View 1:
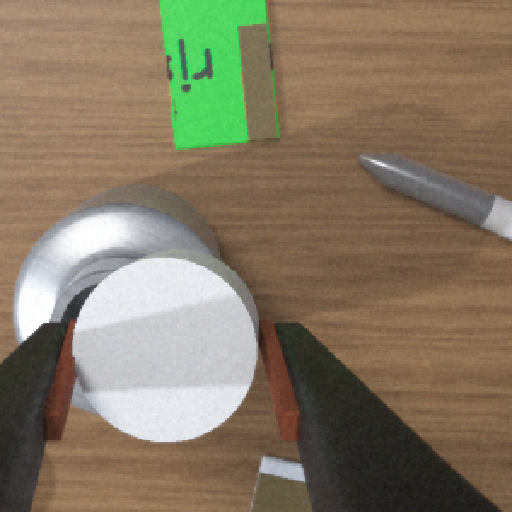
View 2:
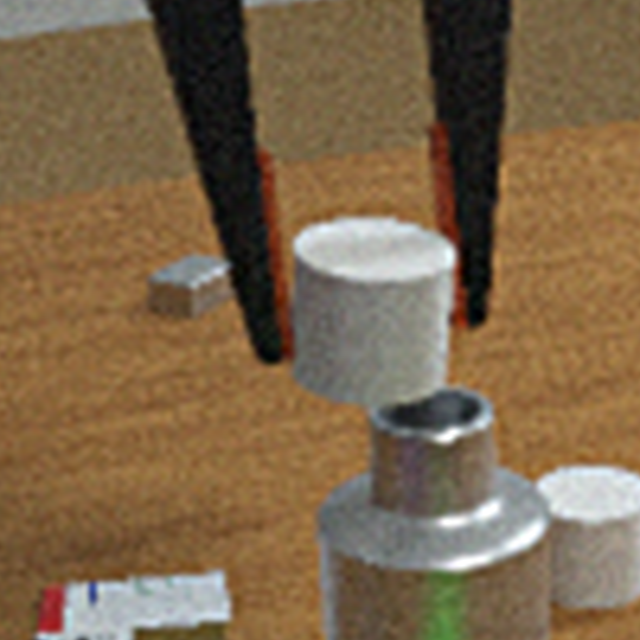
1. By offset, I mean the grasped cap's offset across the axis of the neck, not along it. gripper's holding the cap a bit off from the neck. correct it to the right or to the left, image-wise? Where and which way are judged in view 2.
to the right

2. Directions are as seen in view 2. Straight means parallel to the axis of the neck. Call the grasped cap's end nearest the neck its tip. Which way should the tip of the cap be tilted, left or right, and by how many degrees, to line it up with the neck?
Right, 6 degrees

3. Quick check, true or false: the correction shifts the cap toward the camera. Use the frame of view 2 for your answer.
False

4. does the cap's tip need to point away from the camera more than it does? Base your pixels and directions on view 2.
no

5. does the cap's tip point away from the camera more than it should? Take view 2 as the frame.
yes

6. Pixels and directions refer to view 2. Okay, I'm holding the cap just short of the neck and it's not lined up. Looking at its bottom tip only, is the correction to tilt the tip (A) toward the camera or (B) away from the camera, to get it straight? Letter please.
A
